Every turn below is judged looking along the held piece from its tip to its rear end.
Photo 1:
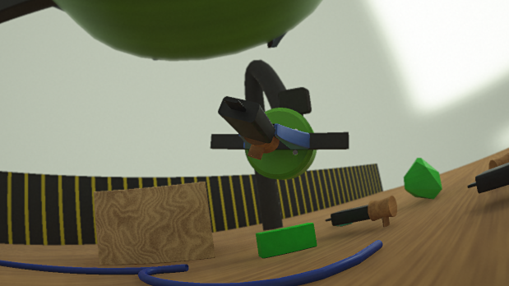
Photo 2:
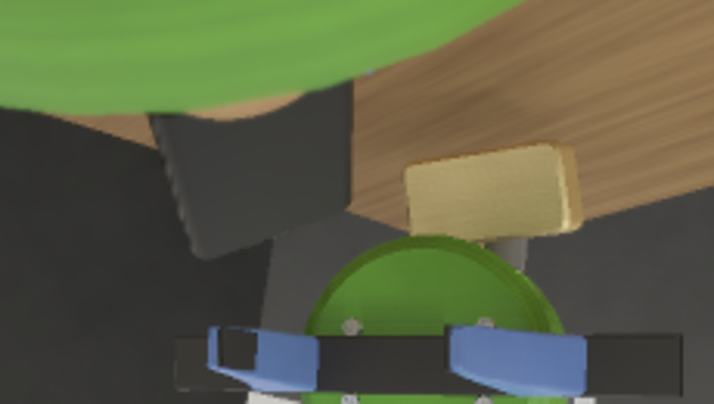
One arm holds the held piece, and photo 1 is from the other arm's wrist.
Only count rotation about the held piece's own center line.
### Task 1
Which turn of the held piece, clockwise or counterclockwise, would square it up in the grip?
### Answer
counterclockwise
